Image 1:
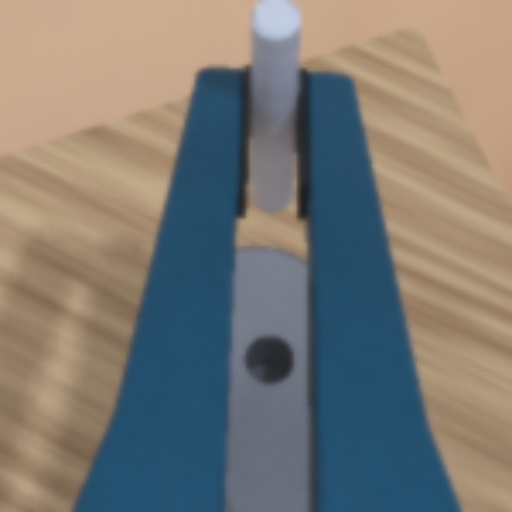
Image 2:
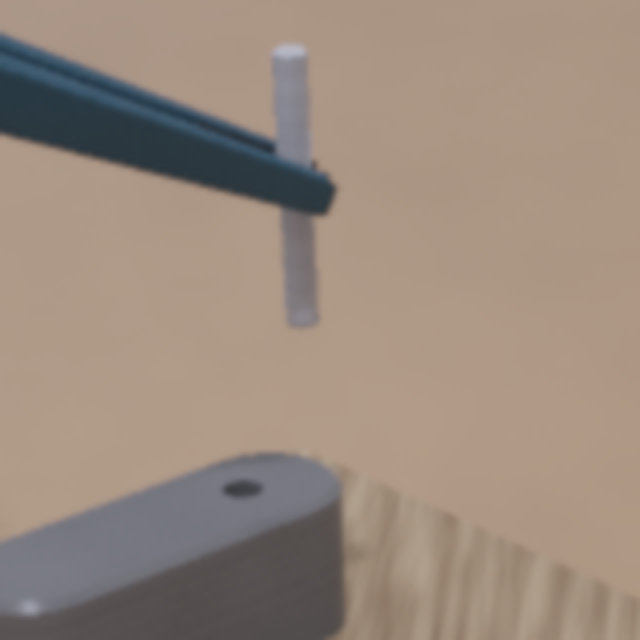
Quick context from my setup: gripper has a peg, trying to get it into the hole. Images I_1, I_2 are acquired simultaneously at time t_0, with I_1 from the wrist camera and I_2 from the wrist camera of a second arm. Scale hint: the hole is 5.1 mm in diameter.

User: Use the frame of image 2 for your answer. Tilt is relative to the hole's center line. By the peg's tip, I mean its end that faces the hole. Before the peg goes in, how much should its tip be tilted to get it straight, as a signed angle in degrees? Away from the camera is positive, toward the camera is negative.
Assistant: +2.2°

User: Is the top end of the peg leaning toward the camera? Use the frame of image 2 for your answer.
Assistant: No

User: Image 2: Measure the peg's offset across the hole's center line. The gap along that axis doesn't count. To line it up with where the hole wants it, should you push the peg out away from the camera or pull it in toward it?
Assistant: Pull in

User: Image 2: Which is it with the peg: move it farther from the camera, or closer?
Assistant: Move it closer to the camera, 3 mm.

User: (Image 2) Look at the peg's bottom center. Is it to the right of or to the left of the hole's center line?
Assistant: right

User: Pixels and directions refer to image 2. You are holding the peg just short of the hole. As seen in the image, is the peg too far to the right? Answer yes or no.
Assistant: Yes
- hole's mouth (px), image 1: (269, 359)
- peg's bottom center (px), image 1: (272, 195)
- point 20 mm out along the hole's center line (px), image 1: (279, 279)
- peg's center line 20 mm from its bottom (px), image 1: (274, 88)
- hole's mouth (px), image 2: (243, 489)
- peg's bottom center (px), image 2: (302, 324)
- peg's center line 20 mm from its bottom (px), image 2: (294, 153)
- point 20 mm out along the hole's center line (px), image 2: (234, 331)
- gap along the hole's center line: 19 mm
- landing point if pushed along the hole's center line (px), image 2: (308, 475)
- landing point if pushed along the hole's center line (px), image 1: (263, 278)

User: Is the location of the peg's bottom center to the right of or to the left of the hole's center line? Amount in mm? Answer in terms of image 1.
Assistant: 2 mm left
